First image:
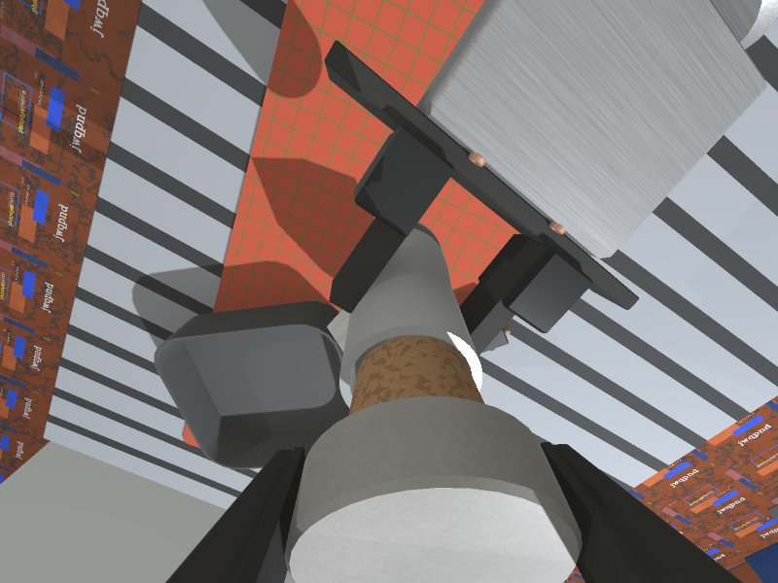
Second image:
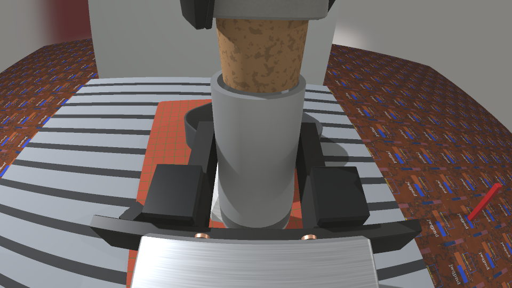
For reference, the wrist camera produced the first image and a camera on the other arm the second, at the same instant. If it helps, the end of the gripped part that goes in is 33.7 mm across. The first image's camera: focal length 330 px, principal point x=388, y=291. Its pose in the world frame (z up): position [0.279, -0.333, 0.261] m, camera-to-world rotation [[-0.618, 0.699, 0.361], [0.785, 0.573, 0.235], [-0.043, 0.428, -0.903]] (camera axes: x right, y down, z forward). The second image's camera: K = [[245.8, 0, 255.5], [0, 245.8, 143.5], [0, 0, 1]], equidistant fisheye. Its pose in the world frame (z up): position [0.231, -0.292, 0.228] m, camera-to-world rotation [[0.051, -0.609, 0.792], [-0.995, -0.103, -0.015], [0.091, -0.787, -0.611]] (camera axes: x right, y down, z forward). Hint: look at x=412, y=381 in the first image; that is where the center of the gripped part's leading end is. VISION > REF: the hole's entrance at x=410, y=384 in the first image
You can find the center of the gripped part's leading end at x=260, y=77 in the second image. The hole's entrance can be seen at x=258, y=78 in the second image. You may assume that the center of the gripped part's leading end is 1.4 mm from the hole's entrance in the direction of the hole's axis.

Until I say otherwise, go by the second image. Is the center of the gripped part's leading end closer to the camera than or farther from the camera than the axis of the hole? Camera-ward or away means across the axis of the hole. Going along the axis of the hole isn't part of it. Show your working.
The second image: leading end at x=260, y=77, hole at x=258, y=78
The first image: leading end at x=412, y=381, hole at x=410, y=384
Let g be the gap along the axis, d the offset away from the second image's camera, and s the offset to the right in the second image
s ≈ 1.1 mm
In the second image it looks 0.5 mm out along the axis: 0.93 g + 0.37 d = 0.5
In the first image it looks 0.7 mm across the axis (right is positive): -0.67 d - 0.74 s = 0.7
Solving: g = 1.4 mm, d = -2.3 mm
Final answer: closer
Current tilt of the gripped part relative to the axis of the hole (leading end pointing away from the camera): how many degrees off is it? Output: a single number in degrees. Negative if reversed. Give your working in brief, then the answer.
If it were straight, the gripped part would be seen about 69° from end-on
It's seen about 69° from end-on
Its rear end leans 69 - 69 = 0°
Final answer: 0
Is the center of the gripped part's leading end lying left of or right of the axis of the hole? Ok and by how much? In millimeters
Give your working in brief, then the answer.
Leading end at x=260, y=77, hole at x=258, y=78
Gap along the axis ≈ 1.4 mm
Pushed straight in, it lands at x=260, y=80
Its miss has a component of 2.6 px right
Scale that way ≈ 2.43 px/mm
Offset = 2.6 / 2.43 = 1.1 mm
Final answer: right, 1.1 mm
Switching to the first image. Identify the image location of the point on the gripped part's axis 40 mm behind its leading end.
x=431, y=555
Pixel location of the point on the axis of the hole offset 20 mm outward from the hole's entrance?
x=416, y=448
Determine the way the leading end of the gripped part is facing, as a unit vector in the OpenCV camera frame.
[-0.01, -0.48, 0.88]
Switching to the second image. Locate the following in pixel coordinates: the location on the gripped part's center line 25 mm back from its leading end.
x=262, y=16
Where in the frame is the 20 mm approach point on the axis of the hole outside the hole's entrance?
x=259, y=31
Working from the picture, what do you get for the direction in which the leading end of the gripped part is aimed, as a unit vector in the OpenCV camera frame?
[-0.01, 0.80, 0.60]
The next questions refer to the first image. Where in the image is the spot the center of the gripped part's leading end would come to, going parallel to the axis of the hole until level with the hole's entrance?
x=412, y=377
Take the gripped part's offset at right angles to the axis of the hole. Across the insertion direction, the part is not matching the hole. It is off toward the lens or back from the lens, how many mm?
Toward the lens, 2.3 mm.
